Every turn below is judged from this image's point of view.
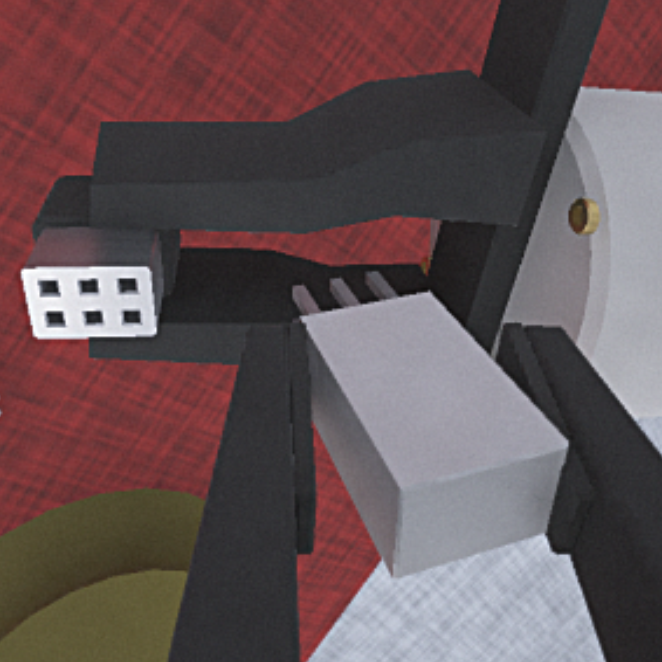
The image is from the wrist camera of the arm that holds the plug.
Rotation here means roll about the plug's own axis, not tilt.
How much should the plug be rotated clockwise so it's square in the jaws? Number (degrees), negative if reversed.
1

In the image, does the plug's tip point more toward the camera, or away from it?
away
